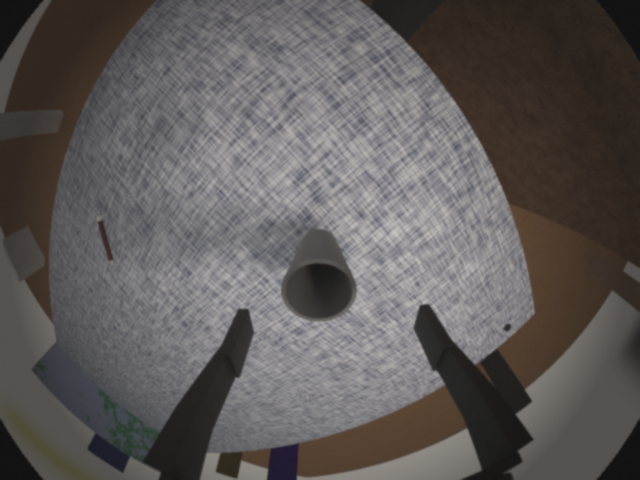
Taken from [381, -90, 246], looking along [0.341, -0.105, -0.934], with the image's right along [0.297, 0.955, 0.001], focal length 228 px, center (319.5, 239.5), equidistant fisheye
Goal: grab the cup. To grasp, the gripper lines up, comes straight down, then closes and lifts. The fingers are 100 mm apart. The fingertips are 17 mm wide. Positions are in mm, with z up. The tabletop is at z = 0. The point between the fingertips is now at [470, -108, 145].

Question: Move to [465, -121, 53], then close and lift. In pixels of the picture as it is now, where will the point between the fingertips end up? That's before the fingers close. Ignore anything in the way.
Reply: [314, 255]

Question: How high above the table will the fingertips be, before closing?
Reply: 53 mm

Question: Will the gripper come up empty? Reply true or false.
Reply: false
